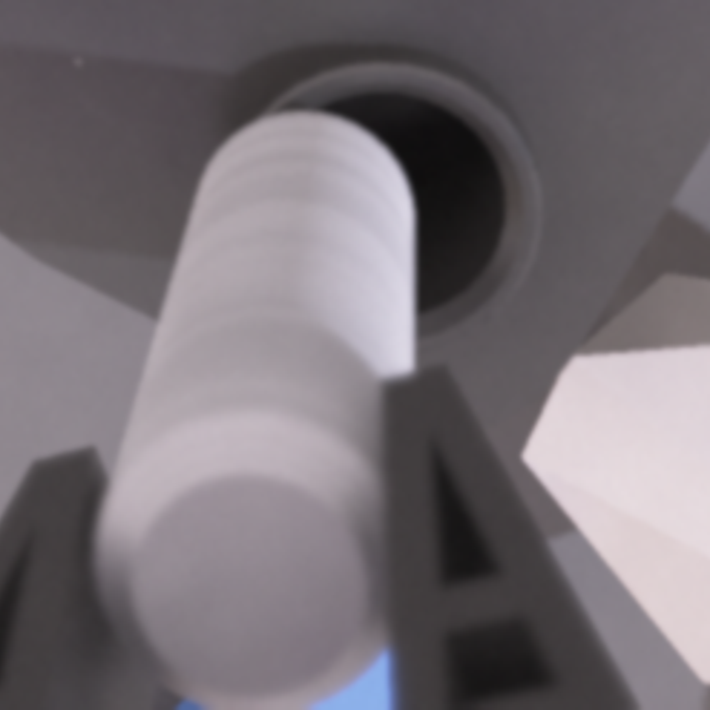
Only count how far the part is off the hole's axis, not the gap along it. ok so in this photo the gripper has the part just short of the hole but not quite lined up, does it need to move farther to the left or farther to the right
farther to the right

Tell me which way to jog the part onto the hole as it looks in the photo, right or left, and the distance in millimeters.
Right, 5.4 millimeters

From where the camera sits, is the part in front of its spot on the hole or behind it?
in front

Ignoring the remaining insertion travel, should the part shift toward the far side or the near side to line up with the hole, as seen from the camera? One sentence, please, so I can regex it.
It should shift toward the far side.

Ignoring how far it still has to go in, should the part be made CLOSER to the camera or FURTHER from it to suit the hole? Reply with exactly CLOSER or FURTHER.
FURTHER

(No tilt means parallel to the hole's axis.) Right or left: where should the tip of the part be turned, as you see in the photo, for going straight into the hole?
left

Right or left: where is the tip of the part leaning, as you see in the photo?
right

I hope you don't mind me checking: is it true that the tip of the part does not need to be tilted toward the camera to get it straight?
No

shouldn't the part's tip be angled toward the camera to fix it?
yes

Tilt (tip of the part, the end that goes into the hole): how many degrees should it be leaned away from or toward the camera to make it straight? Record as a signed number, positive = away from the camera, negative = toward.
-7°
